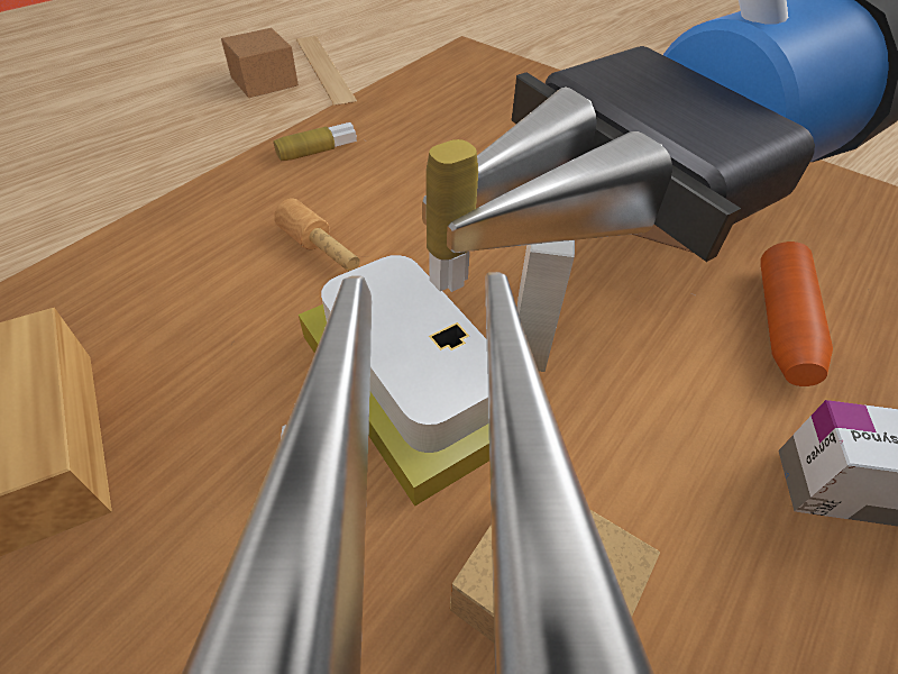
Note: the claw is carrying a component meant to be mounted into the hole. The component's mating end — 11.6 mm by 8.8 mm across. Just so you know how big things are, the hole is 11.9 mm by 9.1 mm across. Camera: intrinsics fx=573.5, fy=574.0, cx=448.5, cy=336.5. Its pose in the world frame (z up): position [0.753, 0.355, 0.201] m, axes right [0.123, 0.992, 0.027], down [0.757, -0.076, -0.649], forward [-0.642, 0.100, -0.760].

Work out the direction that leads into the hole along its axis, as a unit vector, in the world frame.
[0.00, 0.00, -1.00]
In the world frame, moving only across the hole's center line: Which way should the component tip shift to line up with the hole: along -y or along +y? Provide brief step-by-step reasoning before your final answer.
Move right ≈ 0.9 mm, along [0.15, 0.99, 0.00]
Move farther from the camera ≈ -0.4 mm, along [-0.99, 0.15, 0.00]
y: 0.9 × 0.99 + -0.4 × 0.15 = 0.8 mm
Answer: +y
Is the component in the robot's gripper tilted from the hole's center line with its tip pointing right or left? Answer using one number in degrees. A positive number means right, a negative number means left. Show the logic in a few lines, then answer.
Tip at x=448, y=280
30 mm back along its center line: x=451, y=208
If it were straight, that would be at x=451, y=209
The difference has a component of 0.3 px left
At about 3.28 px/mm, that's 0.3 / 3.28 = 0.1 mm
Its top leans asin(0.1 / 30) = 0° that way
Answer: 0
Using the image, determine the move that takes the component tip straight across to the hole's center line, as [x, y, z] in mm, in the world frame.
[0.5, 0.9, 0.0]
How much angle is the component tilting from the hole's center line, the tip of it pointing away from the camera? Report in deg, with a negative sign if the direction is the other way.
0
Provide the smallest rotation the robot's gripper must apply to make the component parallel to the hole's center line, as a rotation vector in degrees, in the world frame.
[0, 0, 0]
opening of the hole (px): x=449, y=336
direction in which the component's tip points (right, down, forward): [-0.02, 0.65, 0.76]
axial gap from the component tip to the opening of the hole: 29.1 mm
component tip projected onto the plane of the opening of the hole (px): x=446, y=335
